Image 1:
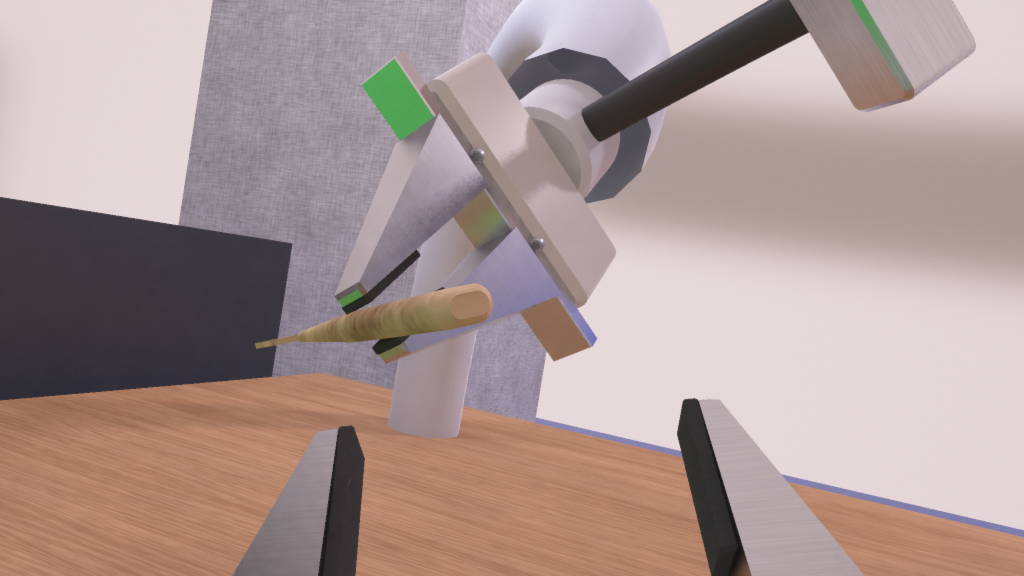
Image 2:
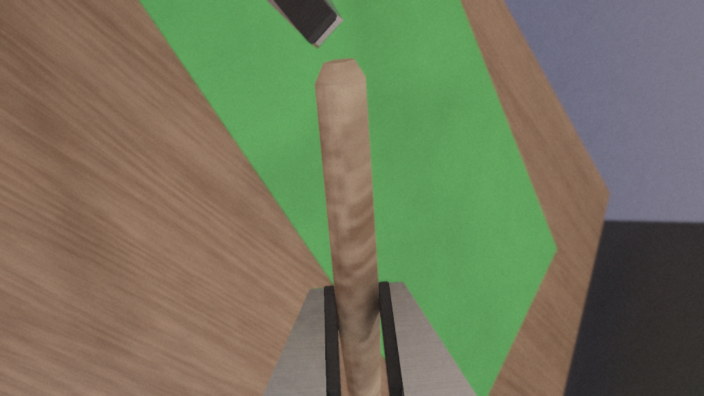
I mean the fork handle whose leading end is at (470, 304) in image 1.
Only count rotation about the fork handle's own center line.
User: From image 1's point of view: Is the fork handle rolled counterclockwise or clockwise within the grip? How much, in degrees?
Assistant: 26° clockwise
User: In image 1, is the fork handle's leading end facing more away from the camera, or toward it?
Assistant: toward
